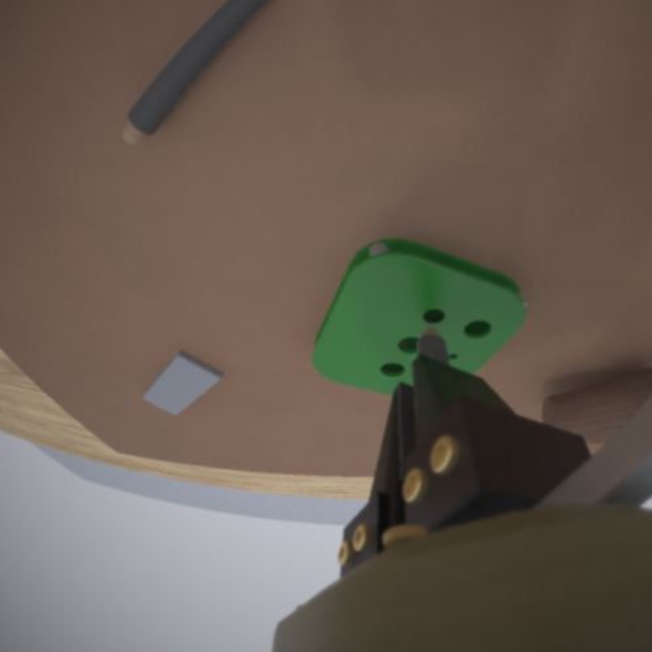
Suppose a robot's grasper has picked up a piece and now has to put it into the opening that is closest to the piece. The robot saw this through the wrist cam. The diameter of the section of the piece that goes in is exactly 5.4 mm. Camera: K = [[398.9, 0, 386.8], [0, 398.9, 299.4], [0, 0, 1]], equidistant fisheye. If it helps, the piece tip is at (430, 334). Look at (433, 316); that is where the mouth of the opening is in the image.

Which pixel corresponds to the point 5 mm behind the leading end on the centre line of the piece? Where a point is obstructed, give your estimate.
(431, 344)
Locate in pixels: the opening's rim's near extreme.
(433, 309)
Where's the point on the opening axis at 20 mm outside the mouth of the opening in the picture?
(438, 374)
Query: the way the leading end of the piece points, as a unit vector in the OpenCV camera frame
[0.00, -0.48, 0.88]
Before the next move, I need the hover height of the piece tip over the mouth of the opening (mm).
3.7 mm
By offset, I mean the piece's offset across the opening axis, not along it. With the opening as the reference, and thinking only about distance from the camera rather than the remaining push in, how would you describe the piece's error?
Further from the camera than the target
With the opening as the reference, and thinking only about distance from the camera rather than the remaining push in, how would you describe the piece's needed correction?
Closer to the camera
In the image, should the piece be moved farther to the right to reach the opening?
Yes
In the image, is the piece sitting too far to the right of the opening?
No
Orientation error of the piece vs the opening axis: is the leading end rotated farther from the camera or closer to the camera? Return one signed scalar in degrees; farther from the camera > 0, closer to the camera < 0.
17
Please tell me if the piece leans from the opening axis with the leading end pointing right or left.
left
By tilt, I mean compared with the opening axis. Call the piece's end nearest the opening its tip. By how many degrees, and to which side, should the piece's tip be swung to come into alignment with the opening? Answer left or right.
3 degrees, right
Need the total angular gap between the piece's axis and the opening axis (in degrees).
17°
